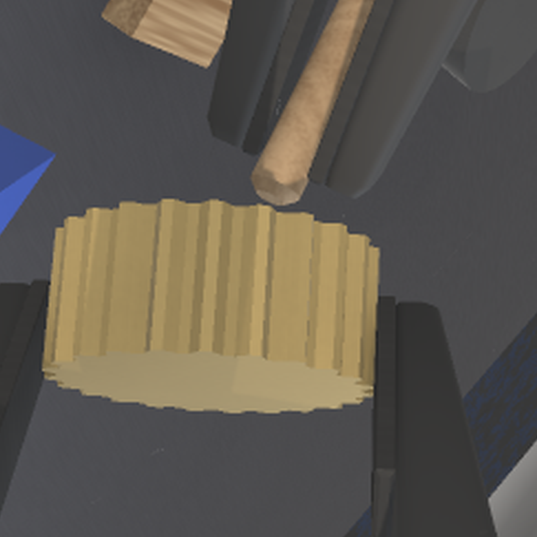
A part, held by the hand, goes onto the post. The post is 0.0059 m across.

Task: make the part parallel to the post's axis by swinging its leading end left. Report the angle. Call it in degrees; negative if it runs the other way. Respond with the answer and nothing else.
-22
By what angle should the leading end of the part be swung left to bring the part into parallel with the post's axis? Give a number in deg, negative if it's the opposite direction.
-22
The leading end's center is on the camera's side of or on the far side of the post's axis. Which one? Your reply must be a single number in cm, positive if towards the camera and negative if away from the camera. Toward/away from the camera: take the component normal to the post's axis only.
-0.3
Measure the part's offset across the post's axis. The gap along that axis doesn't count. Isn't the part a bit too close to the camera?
No
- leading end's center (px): (219, 248)
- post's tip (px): (270, 198)
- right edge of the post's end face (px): (283, 204)
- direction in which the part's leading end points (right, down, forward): [0.04, -0.97, 0.26]
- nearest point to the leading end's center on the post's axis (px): (242, 253)
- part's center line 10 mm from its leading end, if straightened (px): (179, 328)
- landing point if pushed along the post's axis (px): (246, 194)
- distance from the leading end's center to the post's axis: 0.4 cm
